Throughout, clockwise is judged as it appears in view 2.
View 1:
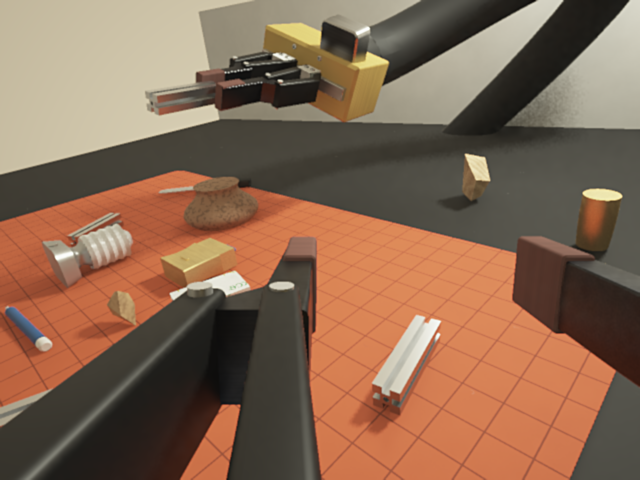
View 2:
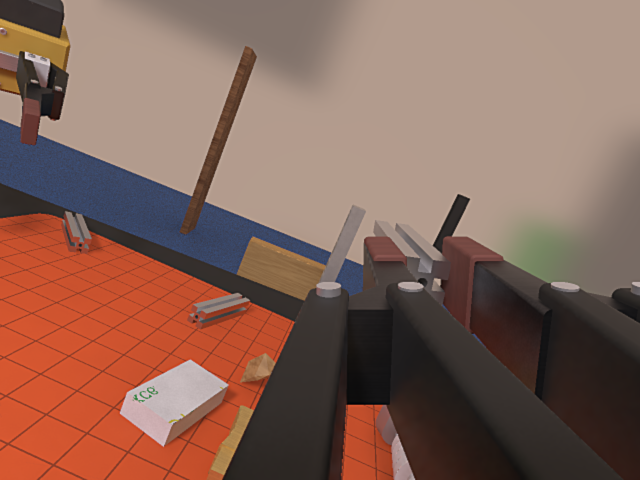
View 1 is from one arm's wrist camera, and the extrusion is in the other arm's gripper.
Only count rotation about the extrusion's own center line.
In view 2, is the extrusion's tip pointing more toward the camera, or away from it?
away
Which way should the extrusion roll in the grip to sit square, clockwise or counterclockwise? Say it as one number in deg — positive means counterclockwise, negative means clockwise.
8
